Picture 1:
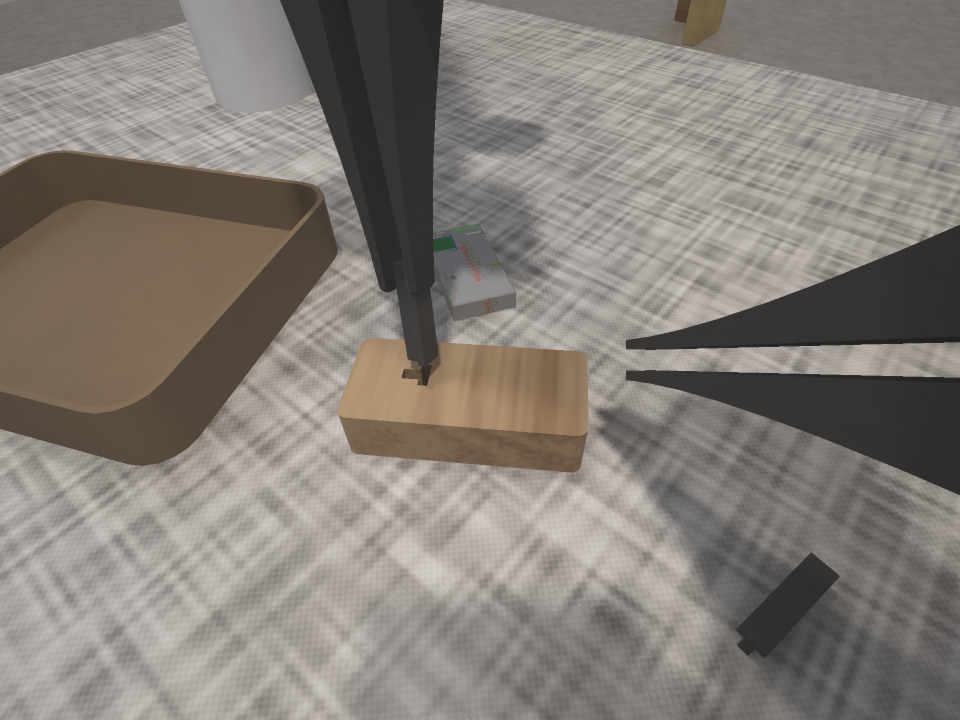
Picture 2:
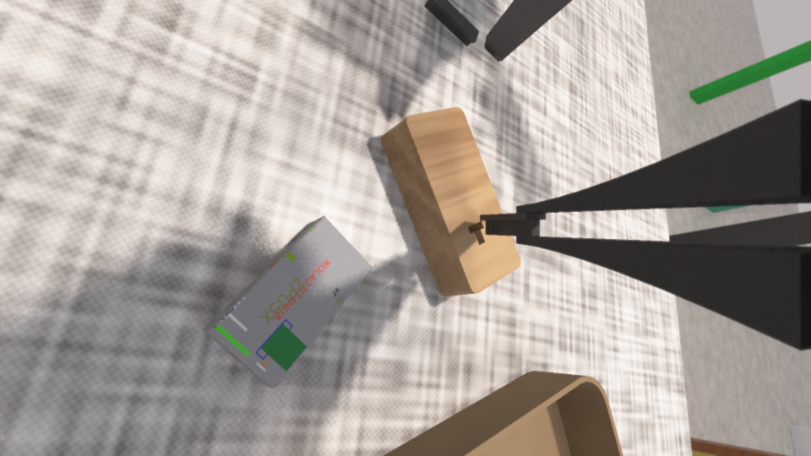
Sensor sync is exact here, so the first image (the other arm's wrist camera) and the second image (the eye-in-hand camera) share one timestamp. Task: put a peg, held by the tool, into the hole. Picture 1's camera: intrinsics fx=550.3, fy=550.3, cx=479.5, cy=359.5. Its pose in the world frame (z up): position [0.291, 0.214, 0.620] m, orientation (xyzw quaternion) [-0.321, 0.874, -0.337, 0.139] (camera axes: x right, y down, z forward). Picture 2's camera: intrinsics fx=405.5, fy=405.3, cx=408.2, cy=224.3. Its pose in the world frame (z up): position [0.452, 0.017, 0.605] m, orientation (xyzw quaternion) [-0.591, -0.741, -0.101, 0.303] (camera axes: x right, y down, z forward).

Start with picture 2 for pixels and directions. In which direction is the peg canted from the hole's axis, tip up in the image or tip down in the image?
Up
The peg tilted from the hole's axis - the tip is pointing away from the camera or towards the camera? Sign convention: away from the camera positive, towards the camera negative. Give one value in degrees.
20
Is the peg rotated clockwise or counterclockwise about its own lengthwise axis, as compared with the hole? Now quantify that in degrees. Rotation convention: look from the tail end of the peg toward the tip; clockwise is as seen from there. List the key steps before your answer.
Across its tip, its midline runs from [488, 234] to [488, 214]
Matched to the hole, that would run from [491, 234] to [485, 215]
So it's rolled about 19° clockwise
Answer: Clockwise, 19 degrees
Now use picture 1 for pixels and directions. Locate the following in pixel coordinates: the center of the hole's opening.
[416, 374]
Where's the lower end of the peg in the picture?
[421, 359]
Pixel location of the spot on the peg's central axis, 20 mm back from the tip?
[413, 303]
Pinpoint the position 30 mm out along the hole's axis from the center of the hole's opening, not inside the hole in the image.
[405, 309]
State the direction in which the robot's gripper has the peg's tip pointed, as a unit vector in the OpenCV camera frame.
[0.08, 0.89, 0.44]
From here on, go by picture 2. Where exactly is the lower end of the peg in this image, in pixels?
[488, 224]
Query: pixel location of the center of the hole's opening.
[478, 233]
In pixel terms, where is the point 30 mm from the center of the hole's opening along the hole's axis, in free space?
[532, 219]
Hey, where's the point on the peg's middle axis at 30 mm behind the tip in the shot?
[529, 224]
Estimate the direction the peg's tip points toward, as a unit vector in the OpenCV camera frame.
[-0.31, 0.00, 0.95]
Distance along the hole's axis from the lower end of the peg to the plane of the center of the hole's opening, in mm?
7.6 mm
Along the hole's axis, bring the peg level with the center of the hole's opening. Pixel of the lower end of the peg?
[476, 228]
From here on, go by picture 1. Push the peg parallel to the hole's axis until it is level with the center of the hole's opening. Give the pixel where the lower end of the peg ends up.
[423, 374]
